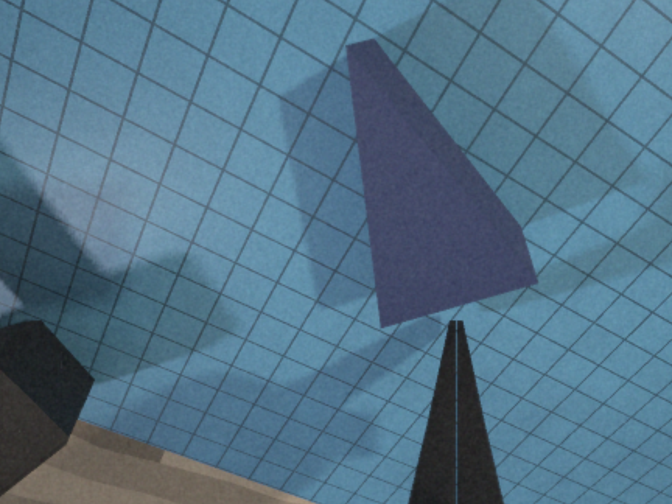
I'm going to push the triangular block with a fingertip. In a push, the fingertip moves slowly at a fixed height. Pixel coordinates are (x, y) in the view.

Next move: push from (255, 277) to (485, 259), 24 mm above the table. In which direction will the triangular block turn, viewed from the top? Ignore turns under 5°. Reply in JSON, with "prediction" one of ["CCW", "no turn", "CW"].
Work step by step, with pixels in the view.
In the view, it goes mostly right.
The center of mass is at (430, 207). Projected to the push's height, it's at (429, 217).
The push's line passes below the center of mass.
Pushing right, below the center of mass, turns it counterclockwise.
Answer: {"prediction": "CCW"}
